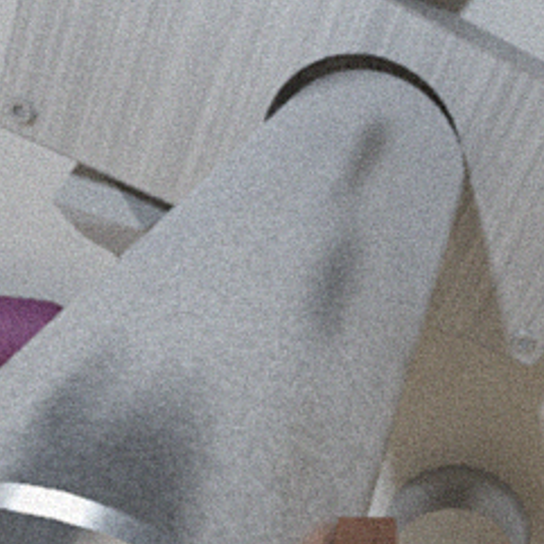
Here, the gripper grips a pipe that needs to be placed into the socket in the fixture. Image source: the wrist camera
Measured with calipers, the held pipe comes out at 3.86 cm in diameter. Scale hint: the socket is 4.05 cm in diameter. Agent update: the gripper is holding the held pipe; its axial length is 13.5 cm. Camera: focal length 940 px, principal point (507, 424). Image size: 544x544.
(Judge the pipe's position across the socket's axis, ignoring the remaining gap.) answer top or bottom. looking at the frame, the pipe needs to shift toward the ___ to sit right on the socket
top
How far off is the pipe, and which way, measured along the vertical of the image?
1.5 mm toward the bottom
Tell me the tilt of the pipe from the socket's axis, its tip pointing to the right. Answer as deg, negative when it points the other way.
3.0
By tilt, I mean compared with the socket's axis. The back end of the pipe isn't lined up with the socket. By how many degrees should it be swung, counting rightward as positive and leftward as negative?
+3.0°
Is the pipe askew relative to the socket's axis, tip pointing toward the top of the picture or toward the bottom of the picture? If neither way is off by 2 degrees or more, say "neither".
Up
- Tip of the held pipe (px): (366, 171)
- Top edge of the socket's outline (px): (353, 52)
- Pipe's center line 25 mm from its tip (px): (341, 214)
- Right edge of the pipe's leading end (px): (463, 173)
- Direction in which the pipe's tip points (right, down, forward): [0.05, -0.52, 0.85]
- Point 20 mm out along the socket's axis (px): (346, 184)
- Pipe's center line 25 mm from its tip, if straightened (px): (347, 204)
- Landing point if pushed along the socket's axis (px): (368, 168)
